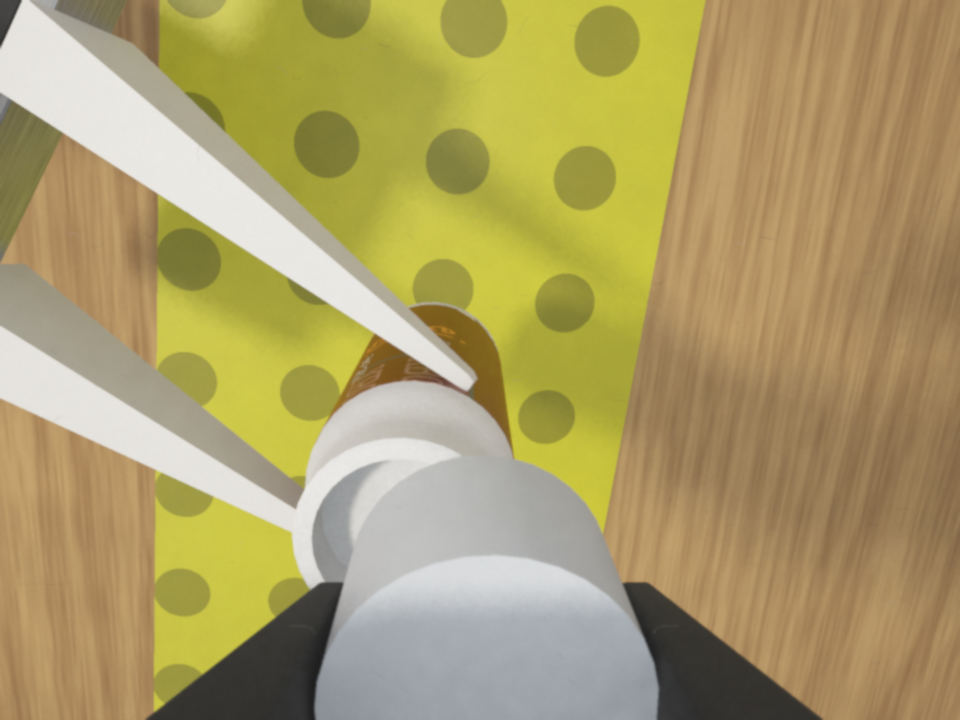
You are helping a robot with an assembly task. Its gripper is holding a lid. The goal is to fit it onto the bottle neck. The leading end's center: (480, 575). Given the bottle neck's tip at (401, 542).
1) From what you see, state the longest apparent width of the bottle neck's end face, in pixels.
211 px
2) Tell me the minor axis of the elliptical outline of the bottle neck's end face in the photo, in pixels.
189 px
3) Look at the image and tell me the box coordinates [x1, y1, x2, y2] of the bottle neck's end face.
[296, 444, 506, 634]
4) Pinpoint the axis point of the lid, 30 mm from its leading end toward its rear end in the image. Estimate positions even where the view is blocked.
(487, 701)
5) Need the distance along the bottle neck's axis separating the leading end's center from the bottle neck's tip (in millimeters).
5.3 mm
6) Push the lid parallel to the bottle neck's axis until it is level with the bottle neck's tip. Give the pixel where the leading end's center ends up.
(480, 559)
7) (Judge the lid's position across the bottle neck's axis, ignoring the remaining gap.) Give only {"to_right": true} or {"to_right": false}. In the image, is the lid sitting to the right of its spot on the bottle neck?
{"to_right": true}
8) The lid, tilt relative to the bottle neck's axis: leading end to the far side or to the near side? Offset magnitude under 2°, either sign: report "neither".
neither
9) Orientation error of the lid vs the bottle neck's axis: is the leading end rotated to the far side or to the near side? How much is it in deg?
Far side, 0.9°
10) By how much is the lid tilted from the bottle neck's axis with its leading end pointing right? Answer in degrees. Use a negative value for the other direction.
-0.9
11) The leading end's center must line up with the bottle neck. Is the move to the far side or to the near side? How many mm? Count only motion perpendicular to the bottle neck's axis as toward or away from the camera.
Near side, 2.0 mm
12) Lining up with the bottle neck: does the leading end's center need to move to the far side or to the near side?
Near side
